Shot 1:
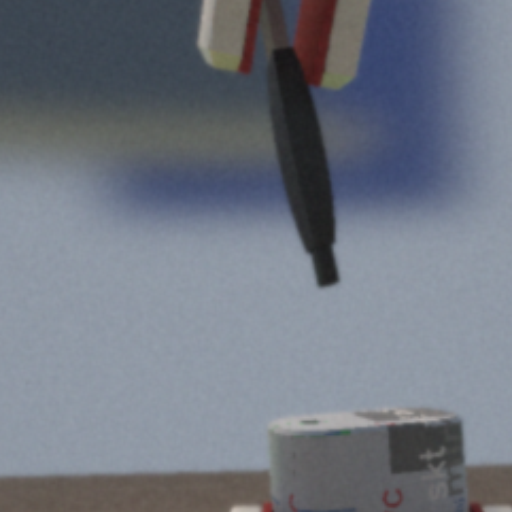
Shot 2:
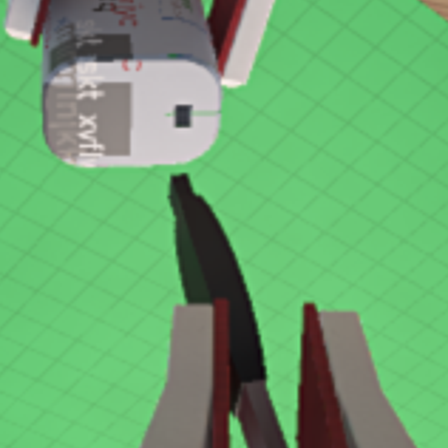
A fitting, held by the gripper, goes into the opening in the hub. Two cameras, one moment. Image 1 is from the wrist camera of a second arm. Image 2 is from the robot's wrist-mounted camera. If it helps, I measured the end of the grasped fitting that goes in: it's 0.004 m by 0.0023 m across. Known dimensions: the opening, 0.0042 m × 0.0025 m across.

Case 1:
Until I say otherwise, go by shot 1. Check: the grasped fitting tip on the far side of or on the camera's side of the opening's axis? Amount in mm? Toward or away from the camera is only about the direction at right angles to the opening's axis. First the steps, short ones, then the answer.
Shot 1: tip at (329,285), opening at (311,422)
Shot 2: tip at (177,184), opening at (183,116)
Let g be the gap along the axis, d the offset away from shot 1's camera, and s the offset to the right in shot 1
s ≈ 3.6 mm
In shot 1 it looks 18.4 mm out along the axis: 0.99 g + 0.12 d = 18.4
In shot 2 it looks 8.6 mm out along the axis: 0.61 g + 0.72 d - 0.34 s = 8.6
Solving: g = 18.9 mm, d = -2.3 mm
Answer: 2.3 mm to the camera's side

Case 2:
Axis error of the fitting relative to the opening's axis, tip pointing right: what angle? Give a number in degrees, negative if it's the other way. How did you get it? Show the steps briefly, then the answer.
Tip at (329,285)
30 mm back along its center line: (283,74)
If it were straight, that would be at (316,67)
The difference has a component of 33.1 px left
At about 7.24 px/mm, that's 33.1 / 7.24 = 4.6 mm
Its back end leans asin(4.6 / 30) = 9° that way, so its tip points right
Answer: +9

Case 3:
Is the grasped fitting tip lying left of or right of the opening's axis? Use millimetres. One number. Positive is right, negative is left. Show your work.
Tip at (329,285), opening at (311,422)
Gap along the axis ≈ 18.8 mm
Pushed straight in, it lands at (337,422)
Its miss has a component of 26.1 px right
Scale that way ≈ 7.26 px/mm
Offset = 26.1 / 7.26 = 3.6 mm
Answer: +3.6

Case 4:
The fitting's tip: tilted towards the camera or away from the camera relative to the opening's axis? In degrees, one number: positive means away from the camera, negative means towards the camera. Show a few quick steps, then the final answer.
If it were straight, the fitting would be seen about 93° from end-on
It's seen about 95° from end-on
Its back end leans 95 - 93 = 2° away from the camera, so its tip points towards the camera
Answer: -2

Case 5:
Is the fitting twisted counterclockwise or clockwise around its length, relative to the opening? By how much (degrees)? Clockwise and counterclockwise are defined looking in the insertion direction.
Can't tell exactly from this view: somewhere between 19° clockwise and 11° counterclockwise. I'd look again from closer, or from another side.
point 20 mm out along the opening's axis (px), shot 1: (302,278)
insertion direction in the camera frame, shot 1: [0.06, 1.00, -0.02]
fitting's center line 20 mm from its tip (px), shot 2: (218,306)
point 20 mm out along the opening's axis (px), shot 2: (199,208)
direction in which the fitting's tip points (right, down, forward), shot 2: [-0.25, -0.60, 0.76]
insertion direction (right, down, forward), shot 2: [-0.12, -0.56, 0.82]
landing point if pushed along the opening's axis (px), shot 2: (164,99)
